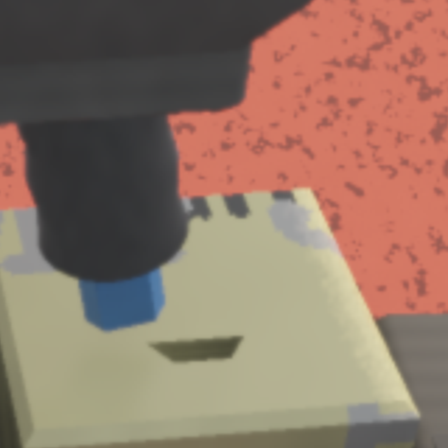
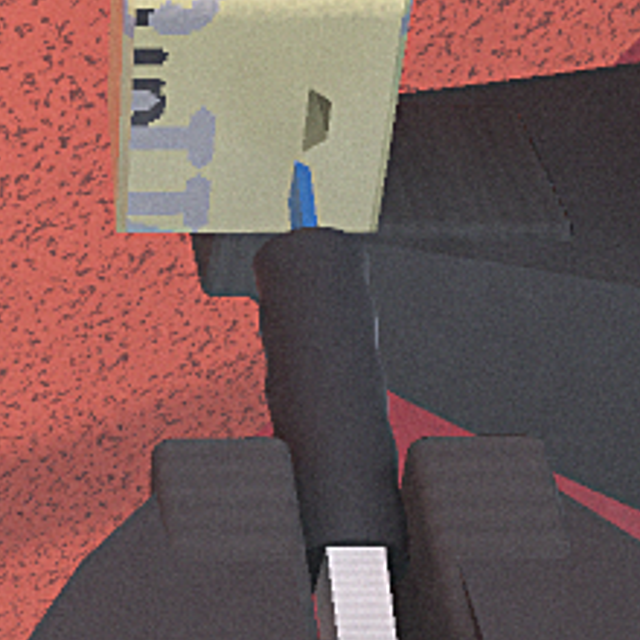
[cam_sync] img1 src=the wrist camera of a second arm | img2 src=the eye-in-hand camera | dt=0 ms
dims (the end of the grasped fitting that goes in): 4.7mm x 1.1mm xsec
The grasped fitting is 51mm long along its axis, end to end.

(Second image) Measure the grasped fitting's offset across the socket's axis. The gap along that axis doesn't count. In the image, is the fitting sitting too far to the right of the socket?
No
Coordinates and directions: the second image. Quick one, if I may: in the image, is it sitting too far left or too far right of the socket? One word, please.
left
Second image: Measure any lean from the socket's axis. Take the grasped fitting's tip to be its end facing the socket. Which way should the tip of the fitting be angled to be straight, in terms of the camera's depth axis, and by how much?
Away from the camera, 11°
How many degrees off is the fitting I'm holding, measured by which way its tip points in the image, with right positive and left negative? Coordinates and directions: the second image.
3°
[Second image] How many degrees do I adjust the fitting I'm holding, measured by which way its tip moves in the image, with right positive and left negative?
-3°
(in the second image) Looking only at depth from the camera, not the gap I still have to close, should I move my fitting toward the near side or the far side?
Toward the near side.
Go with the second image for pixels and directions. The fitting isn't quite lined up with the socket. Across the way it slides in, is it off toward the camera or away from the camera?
away
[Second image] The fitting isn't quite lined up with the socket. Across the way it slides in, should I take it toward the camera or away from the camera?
toward
